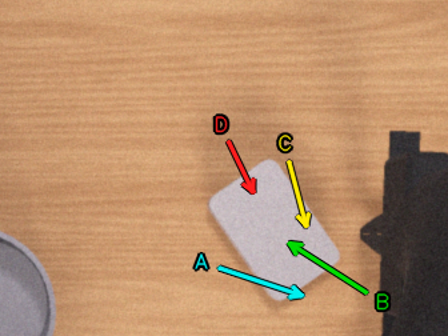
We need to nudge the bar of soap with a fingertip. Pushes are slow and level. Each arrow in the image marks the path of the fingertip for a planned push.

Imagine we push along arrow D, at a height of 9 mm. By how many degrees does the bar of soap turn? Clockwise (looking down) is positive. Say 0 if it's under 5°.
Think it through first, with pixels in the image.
The push goes from [228, 141] to [253, 191].
In the image, it goes mostly down.
The center of mass is at [272, 229].
The push's line passes through the center of mass.
Pushing down, through the center of mass, slides it with almost no turn.
Answer: 0
